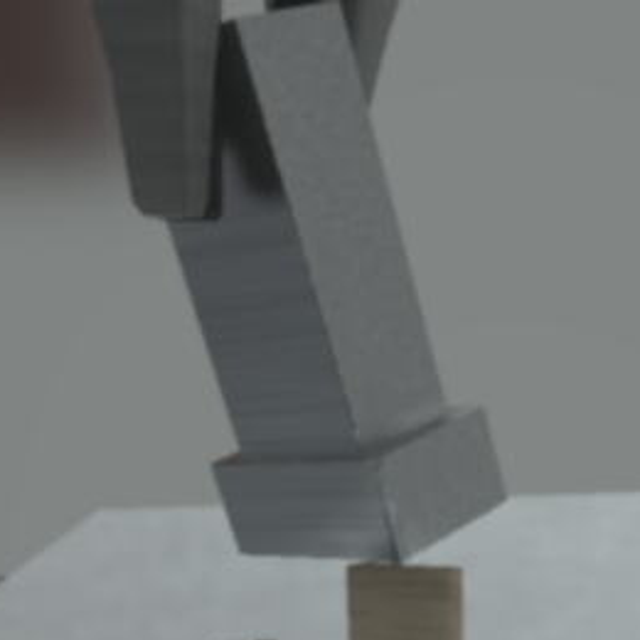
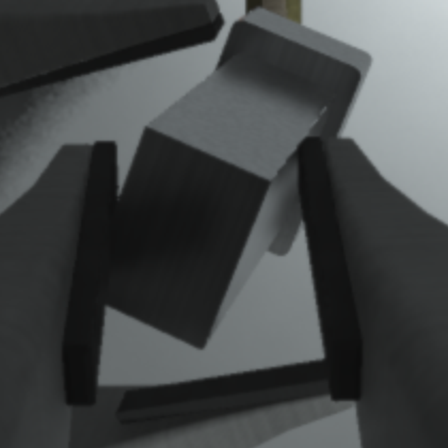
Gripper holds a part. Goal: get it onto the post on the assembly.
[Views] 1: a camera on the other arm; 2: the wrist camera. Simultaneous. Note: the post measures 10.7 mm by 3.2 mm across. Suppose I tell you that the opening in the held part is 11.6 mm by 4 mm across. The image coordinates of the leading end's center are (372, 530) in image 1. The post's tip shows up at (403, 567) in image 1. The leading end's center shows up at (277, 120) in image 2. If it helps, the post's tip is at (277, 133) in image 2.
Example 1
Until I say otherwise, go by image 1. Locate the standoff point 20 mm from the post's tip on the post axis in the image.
(395, 333)
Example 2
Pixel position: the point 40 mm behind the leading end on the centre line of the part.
(230, 50)
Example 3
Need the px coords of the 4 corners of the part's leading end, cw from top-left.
(235, 558), (345, 501), (513, 501), (404, 565)
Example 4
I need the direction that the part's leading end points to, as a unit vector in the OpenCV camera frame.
[0.24, 0.91, 0.33]
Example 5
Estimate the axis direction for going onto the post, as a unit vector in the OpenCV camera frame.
[0.02, 0.98, 0.20]
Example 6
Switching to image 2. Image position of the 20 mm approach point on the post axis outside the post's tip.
(280, 215)
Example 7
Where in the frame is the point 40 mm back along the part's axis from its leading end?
(178, 234)
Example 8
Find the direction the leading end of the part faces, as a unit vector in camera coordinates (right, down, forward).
[0.26, -0.21, 0.94]
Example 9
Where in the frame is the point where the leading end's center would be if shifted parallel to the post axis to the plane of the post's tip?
(277, 109)
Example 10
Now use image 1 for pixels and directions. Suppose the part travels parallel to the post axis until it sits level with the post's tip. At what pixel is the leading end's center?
(373, 566)
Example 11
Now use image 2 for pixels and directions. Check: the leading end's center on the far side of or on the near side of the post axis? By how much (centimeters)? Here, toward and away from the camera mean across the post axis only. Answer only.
near side, 0.29 cm
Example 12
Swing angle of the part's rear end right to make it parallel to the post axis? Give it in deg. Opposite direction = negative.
11.6
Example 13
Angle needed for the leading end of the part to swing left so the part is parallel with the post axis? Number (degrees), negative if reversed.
11.6
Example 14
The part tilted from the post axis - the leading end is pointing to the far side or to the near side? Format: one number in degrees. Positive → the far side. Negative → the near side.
9.8
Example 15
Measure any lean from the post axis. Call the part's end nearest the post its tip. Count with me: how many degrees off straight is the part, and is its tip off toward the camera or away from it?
9.8 degrees, away from the camera.
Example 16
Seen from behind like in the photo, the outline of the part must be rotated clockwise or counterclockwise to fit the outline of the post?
counterclockwise
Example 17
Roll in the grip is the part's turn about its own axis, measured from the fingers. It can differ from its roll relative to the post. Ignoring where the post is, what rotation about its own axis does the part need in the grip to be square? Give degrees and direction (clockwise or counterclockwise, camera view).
21.9° counterclockwise
